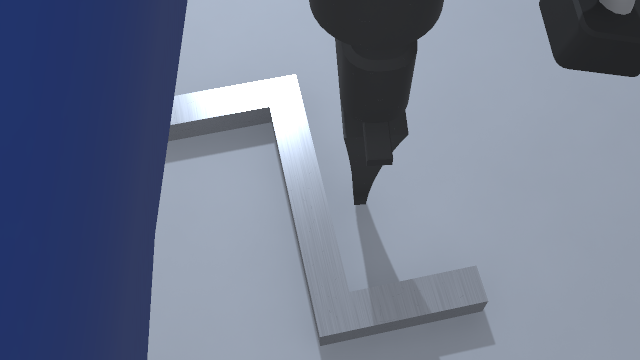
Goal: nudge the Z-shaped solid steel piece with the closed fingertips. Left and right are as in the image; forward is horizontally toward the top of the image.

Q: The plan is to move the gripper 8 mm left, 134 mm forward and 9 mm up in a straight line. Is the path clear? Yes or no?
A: Yes
